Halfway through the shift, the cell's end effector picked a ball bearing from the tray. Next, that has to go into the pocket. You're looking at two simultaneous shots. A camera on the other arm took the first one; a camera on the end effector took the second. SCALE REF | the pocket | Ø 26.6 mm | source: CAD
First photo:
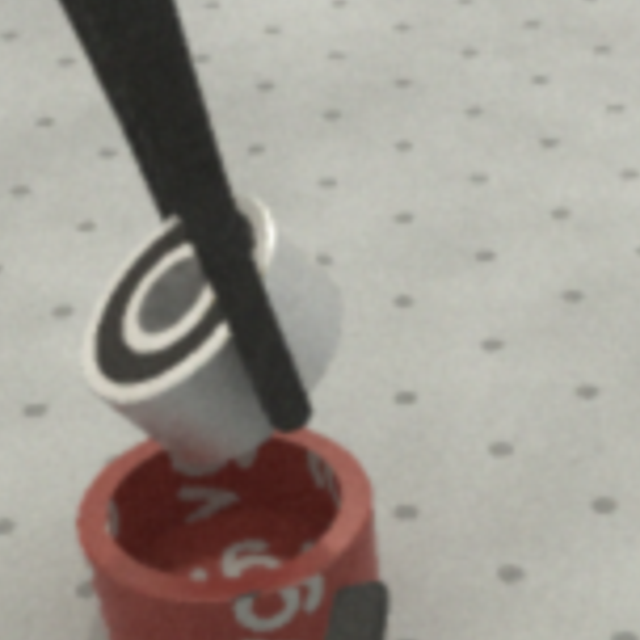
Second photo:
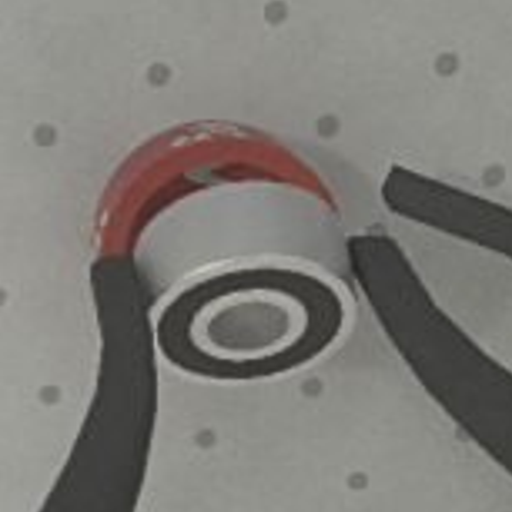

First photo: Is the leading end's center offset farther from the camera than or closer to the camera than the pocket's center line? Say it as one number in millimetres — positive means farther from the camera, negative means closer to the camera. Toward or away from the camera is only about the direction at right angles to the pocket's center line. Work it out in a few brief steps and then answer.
The first photo: leading end at (248, 362), pocket at (225, 502)
The second photo: leading end at (237, 253), pocket at (220, 258)
Let g be the gap along the axis, d the offset away from the first photo's camera, and s the offset to the right in the first photo
s ≈ 4.9 mm
In the first photo it looks 14.2 mm out along the axis: 0.8 g + 0.6 d - 0.01 s = 14.2
In the second photo it looks 0.5 mm out along the axis: 0.3 g - 0.61 d - 0.73 s = 0.5
Solving: g = 16.7 mm, d = 1.5 mm
=> 1.5
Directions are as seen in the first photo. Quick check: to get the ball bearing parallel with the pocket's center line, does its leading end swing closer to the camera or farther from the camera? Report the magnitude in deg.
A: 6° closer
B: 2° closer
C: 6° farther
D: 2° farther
A
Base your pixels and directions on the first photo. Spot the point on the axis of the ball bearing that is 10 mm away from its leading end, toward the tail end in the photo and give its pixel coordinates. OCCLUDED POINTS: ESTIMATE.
(183, 304)
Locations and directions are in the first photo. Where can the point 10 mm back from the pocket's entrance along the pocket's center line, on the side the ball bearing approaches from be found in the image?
(212, 428)
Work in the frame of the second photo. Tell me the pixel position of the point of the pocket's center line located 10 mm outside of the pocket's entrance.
(232, 277)
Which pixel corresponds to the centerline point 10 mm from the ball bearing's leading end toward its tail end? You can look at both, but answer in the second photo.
(247, 316)
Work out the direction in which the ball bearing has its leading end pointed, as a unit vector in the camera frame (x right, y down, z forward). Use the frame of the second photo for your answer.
[0.00, -0.82, 0.57]
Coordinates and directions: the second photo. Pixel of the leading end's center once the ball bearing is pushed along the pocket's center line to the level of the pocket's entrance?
(216, 221)
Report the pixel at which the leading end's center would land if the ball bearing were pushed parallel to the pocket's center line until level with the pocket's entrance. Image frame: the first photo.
(267, 488)
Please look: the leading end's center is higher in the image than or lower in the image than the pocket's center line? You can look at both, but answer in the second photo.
higher
